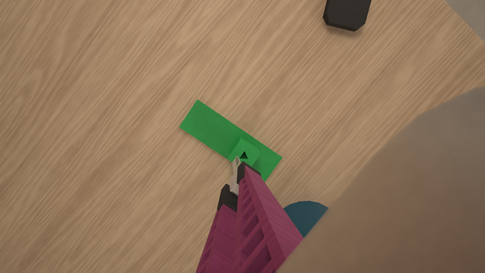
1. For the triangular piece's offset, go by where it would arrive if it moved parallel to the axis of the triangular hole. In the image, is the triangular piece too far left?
Yes

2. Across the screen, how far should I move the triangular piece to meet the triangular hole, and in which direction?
6.3 mm to the right

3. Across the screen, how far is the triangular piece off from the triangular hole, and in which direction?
6.3 mm to the left

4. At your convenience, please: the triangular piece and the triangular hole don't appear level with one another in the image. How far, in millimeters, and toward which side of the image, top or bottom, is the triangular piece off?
Toward the bottom, 1.7 mm

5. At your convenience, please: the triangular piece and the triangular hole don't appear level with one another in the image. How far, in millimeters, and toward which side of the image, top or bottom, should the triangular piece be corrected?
Toward the top, 1.7 mm
